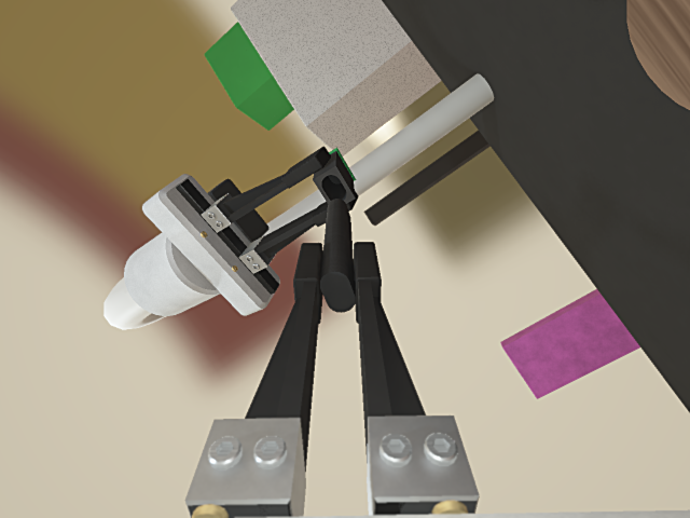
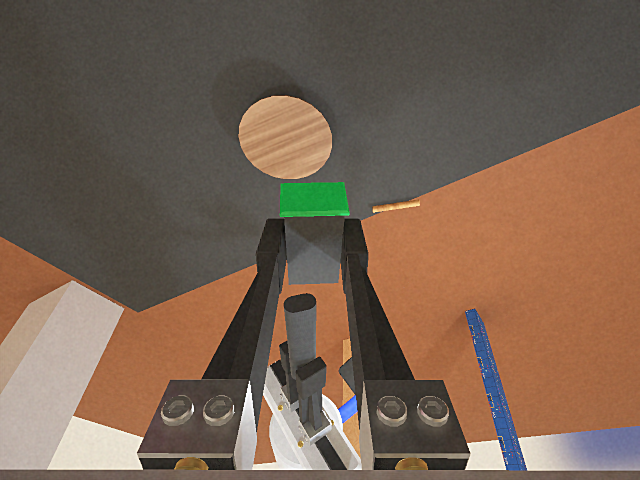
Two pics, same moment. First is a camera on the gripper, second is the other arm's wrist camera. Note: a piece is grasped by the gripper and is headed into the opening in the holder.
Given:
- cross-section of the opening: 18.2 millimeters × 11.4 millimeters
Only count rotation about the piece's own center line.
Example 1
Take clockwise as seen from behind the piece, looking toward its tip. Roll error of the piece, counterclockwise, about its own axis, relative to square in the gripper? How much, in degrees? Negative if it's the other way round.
18
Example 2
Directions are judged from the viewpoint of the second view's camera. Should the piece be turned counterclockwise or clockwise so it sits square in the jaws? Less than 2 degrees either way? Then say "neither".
counterclockwise
